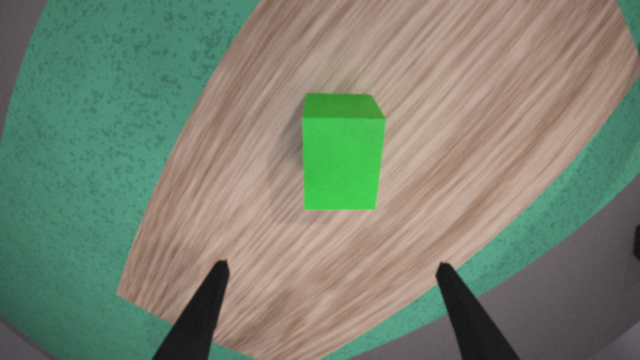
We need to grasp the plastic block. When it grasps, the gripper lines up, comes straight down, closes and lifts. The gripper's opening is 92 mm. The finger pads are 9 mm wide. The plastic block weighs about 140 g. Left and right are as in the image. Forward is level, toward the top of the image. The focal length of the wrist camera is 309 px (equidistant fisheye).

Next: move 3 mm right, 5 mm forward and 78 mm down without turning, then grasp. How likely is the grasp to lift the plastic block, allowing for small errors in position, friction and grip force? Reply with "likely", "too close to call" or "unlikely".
too close to call

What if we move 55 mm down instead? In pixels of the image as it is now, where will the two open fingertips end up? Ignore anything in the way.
[250, 195] and [409, 198]

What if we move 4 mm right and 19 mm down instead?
[245, 238] and [434, 240]

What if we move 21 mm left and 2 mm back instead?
[186, 266] and [392, 273]

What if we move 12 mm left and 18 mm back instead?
[212, 290] and [405, 294]

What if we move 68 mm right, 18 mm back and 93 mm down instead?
[359, 185] and [475, 188]

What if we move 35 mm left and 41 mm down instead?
[185, 208] and [351, 214]

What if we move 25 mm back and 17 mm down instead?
[244, 275] and [417, 276]

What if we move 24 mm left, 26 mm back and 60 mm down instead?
[221, 224] and [365, 229]
